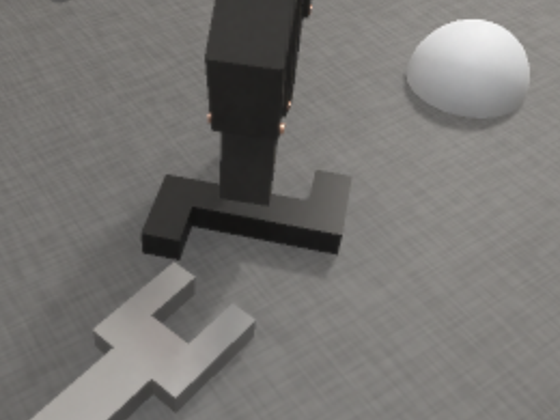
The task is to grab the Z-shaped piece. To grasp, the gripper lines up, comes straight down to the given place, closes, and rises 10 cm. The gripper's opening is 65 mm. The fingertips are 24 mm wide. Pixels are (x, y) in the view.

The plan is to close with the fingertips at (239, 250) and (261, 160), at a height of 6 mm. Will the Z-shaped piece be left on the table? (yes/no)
no
